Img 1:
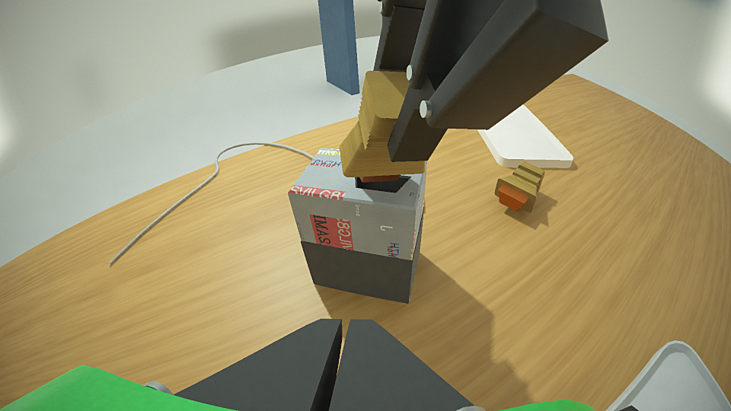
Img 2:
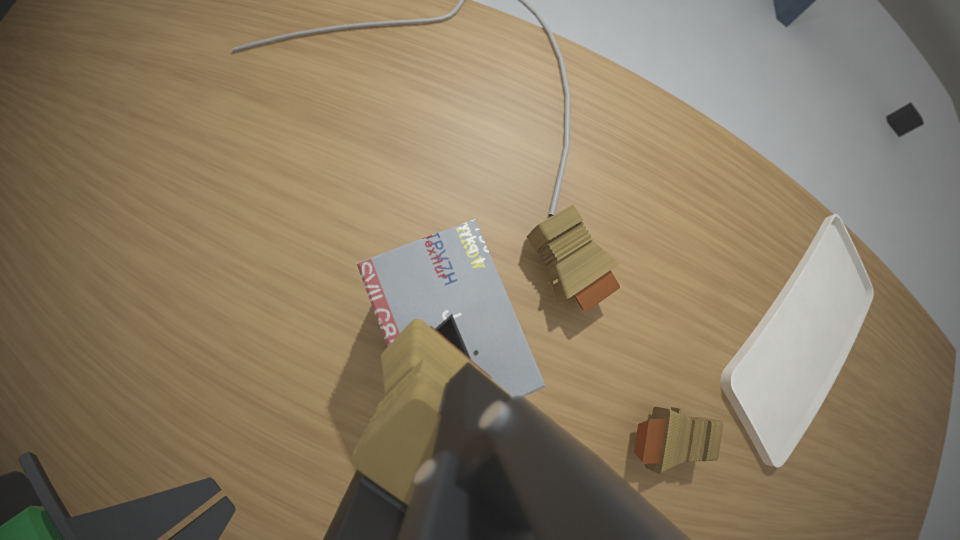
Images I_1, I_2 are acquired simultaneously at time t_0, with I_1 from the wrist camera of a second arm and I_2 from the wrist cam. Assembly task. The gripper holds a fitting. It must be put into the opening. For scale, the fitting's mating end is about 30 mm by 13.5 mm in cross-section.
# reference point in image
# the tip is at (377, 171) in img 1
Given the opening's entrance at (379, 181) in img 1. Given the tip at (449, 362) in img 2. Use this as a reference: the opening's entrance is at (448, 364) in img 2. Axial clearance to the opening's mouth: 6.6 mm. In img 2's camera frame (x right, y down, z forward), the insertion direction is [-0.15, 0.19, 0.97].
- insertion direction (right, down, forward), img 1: [0.06, 0.76, 0.65]
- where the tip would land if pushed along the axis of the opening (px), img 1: (378, 181)

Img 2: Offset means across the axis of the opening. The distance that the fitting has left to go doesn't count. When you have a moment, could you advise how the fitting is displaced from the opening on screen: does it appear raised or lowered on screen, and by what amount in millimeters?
Raised, 1 mm

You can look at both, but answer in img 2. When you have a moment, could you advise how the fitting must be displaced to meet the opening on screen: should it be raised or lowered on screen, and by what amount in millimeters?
Lowered, 1 mm
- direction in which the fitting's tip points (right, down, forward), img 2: [0.03, -0.21, 0.98]
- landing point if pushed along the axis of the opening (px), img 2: (448, 362)

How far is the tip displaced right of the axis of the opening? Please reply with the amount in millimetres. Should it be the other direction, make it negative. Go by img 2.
0

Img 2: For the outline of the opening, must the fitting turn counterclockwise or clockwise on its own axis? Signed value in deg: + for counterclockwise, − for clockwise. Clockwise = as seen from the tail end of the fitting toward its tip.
-26

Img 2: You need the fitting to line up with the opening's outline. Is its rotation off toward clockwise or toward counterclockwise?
It's off toward counterclockwise.
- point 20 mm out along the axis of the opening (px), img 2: (453, 366)

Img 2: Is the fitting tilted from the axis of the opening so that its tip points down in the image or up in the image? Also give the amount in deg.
up, 23°

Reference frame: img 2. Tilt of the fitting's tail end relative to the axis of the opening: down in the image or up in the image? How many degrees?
down, 23°
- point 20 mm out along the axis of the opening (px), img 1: (378, 151)
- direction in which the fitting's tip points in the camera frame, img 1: [-0.15, 0.45, 0.88]
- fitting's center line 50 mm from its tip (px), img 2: (431, 442)
